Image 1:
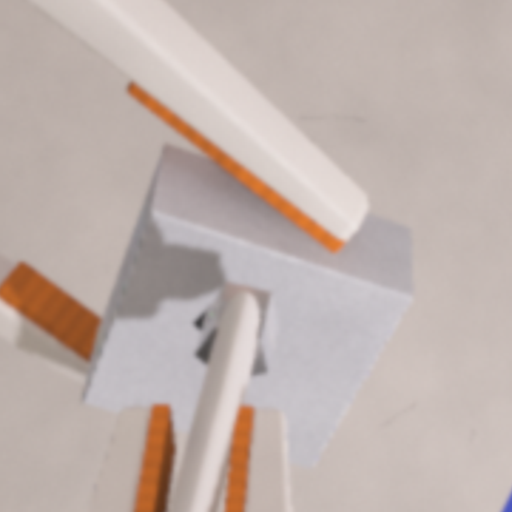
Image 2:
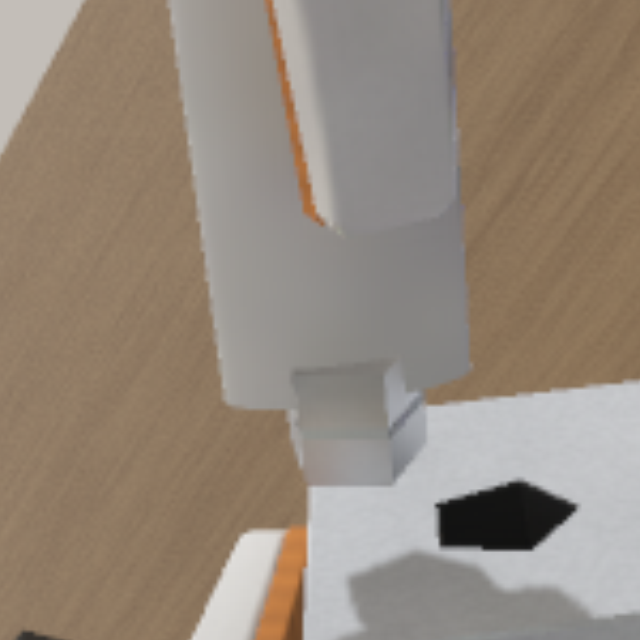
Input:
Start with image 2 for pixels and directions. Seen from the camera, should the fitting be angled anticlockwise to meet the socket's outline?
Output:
No

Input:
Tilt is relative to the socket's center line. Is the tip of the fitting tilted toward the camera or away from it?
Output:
away

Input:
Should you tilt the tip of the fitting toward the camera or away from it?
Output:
toward

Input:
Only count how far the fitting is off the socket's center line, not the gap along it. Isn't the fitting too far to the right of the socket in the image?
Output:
No

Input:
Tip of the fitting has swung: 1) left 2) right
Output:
1

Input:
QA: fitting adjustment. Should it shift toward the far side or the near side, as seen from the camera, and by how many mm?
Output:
Far side, 0.8 mm

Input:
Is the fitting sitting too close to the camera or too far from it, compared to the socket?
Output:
Too close

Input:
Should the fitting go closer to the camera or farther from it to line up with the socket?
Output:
Farther
